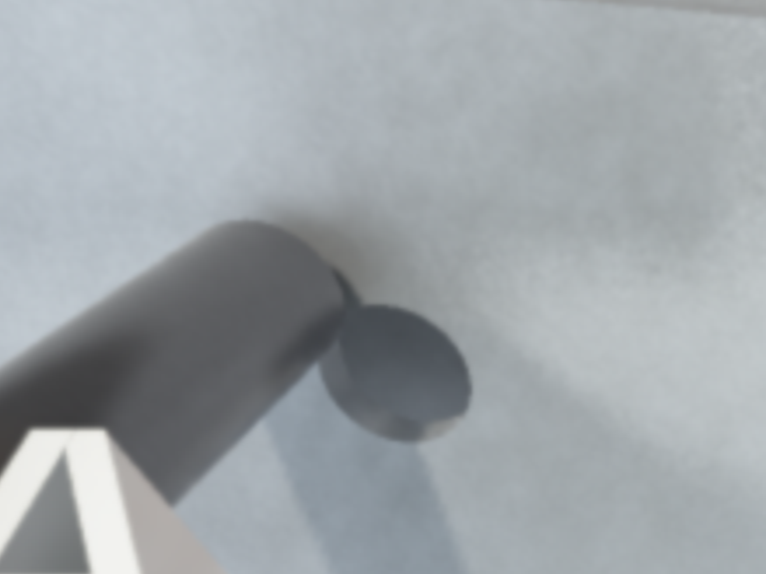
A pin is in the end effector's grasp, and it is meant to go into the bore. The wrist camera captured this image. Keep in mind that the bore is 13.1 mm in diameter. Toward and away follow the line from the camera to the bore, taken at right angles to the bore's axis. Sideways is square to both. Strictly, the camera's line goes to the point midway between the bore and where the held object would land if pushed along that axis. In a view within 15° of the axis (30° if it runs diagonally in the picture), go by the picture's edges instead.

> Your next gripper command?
Tilt the pin's rear end 2° further from the camera, pivoting on its tip. Move the pin 11 mm toward the bottom of the picture and 1 mm nearer to the camera. Then slide it straight in.
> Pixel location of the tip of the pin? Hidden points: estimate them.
(270, 289)
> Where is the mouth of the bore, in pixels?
(395, 375)
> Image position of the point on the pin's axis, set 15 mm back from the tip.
(192, 354)
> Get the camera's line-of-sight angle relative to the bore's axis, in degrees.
31°
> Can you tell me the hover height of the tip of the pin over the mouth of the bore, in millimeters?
2 mm
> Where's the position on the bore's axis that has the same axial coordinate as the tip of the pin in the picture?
(388, 383)
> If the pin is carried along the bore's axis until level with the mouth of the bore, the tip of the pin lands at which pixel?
(280, 283)
